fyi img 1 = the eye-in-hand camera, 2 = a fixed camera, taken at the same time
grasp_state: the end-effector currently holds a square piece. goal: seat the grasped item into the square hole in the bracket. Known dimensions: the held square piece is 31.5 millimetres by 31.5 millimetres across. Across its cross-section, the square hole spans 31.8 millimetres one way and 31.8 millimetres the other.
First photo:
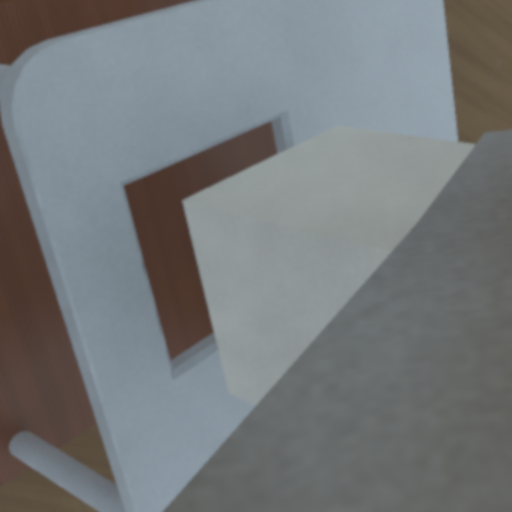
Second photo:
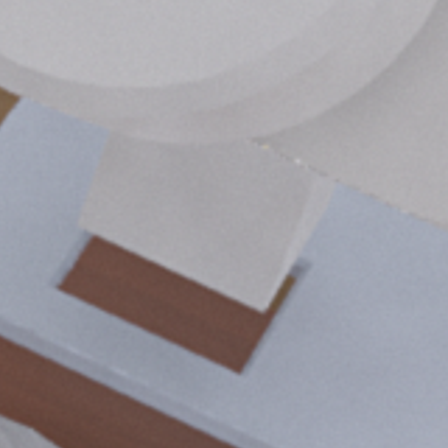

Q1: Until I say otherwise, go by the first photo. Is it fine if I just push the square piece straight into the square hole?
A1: Yes. It's lined up and straight, so guide it straight in.
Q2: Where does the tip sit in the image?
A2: x=285, y=253
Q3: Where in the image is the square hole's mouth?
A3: x=233, y=238
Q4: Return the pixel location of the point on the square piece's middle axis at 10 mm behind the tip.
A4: x=332, y=266
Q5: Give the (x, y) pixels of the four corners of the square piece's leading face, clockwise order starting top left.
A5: x=182, y=200, x=337, y=125, x=364, y=293, x=228, y=393
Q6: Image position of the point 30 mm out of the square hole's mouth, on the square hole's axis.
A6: x=372, y=276
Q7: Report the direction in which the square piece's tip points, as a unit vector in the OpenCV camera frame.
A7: [-0.80, -0.13, 0.58]
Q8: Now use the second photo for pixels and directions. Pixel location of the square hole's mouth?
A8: x=181, y=273
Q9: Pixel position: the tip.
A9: x=203, y=215
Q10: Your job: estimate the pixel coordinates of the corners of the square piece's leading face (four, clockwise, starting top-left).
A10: x=146, y=123, x=327, y=206, x=263, y=312, x=76, y=225
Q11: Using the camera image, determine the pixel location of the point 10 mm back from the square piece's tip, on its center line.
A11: x=221, y=167
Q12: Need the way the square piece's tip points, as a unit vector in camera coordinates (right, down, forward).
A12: [-0.18, 0.77, 0.61]
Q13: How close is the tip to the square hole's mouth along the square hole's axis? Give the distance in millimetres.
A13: 12 mm
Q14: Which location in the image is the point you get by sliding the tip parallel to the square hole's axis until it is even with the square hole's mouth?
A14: x=181, y=273
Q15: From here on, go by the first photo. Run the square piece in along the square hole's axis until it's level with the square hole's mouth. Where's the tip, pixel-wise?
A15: x=233, y=239
